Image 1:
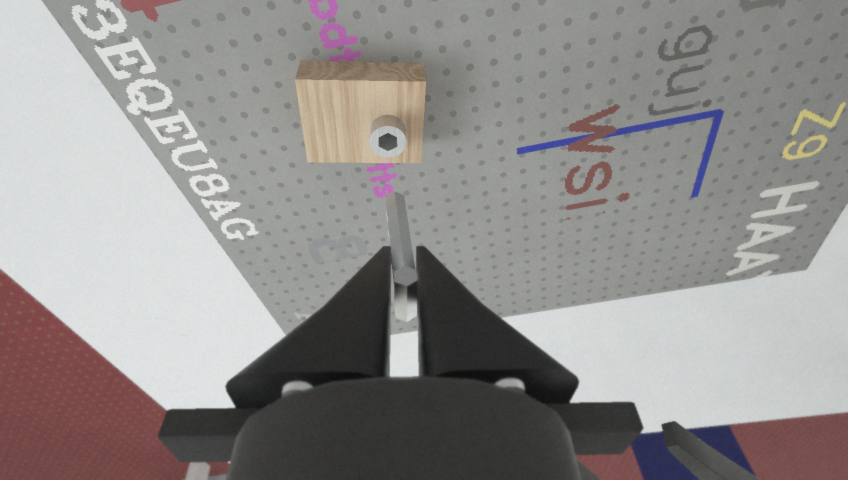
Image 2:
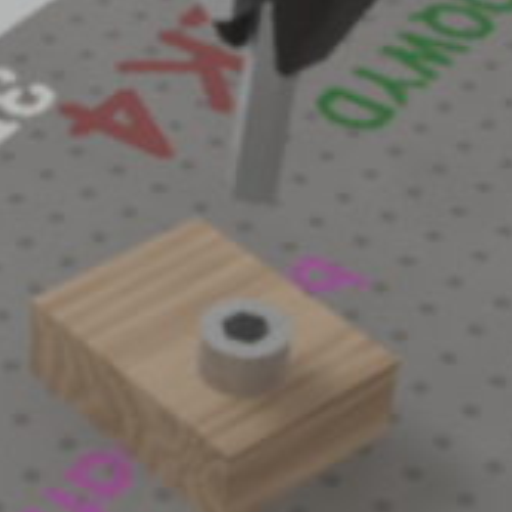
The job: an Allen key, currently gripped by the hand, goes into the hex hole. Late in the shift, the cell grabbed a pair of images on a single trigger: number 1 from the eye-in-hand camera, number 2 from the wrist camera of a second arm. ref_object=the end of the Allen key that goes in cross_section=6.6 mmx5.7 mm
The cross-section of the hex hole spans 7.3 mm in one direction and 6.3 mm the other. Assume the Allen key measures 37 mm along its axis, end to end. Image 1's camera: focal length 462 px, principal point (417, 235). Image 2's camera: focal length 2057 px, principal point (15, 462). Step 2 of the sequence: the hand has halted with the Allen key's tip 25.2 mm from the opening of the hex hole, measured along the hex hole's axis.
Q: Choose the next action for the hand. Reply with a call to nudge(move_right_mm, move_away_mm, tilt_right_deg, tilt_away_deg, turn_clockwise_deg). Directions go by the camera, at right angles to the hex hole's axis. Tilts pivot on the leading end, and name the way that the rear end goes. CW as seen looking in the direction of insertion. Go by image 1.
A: nudge(-1.7, -3.8, -4, 0, 1)

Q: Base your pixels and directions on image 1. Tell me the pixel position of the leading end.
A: (394, 198)

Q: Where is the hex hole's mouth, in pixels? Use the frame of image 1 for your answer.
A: (388, 142)

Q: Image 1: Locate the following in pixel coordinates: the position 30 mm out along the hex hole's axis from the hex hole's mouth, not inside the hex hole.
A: (388, 199)

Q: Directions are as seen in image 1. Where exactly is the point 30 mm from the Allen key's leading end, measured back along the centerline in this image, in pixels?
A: (404, 273)

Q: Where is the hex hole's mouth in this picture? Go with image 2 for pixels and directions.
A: (245, 327)

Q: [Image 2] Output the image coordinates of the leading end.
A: (250, 191)

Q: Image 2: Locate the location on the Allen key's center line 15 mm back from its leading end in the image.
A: (266, 94)

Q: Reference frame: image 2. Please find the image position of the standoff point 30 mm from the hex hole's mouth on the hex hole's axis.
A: (265, 142)

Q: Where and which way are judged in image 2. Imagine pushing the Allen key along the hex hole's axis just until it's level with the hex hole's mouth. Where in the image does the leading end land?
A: (234, 345)

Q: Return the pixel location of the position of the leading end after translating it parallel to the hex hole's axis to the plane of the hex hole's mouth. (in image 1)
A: (393, 151)
